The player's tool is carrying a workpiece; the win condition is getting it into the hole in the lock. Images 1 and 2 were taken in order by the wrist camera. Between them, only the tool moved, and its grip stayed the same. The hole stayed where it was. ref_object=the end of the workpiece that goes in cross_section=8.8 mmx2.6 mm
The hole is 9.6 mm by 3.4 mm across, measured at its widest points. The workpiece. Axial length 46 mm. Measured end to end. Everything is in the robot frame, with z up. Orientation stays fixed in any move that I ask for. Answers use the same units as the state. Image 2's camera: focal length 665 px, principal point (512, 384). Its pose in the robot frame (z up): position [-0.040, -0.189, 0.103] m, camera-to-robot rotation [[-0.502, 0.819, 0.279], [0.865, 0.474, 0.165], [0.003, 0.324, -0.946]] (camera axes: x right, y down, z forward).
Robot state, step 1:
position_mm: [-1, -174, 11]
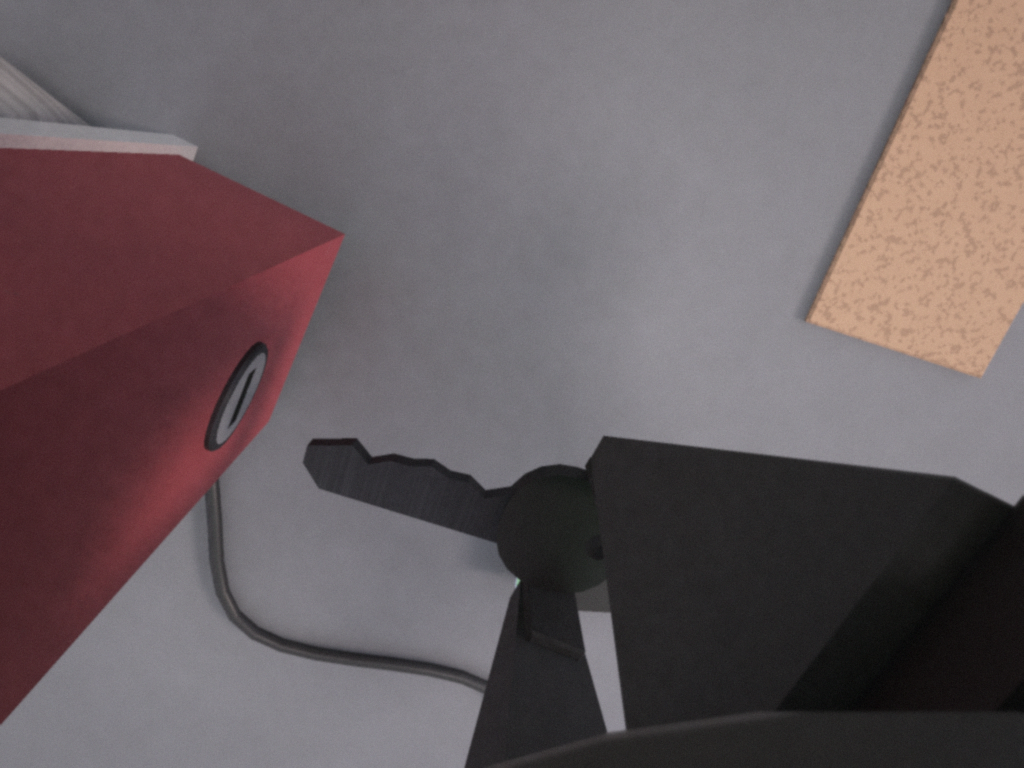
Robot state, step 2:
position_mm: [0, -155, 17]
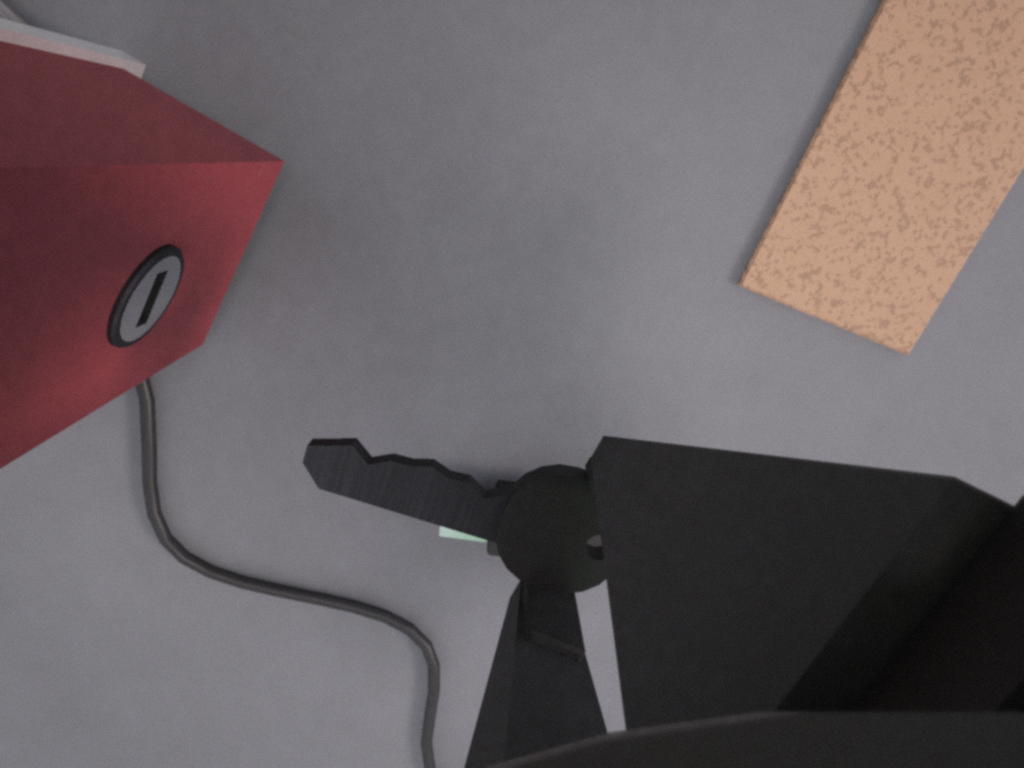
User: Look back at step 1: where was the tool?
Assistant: [-1, -174, 11]
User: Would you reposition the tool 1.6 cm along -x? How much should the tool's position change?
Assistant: [-16, 0, 0]
